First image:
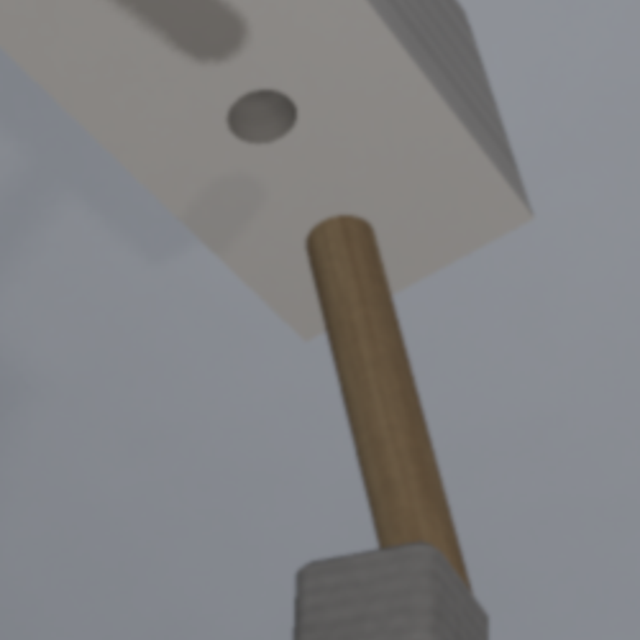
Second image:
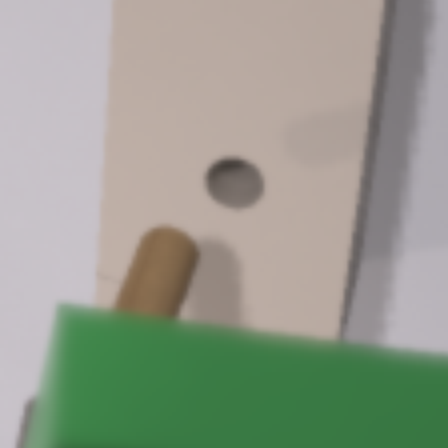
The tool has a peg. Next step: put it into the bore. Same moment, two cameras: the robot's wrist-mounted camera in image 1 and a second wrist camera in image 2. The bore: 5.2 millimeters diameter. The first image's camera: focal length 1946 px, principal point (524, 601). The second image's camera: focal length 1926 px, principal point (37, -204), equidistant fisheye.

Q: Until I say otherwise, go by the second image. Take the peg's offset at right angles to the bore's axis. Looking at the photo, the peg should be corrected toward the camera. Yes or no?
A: No
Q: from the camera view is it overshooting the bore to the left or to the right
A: to the left
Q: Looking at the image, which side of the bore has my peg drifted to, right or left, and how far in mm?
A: Left, 3.2 mm
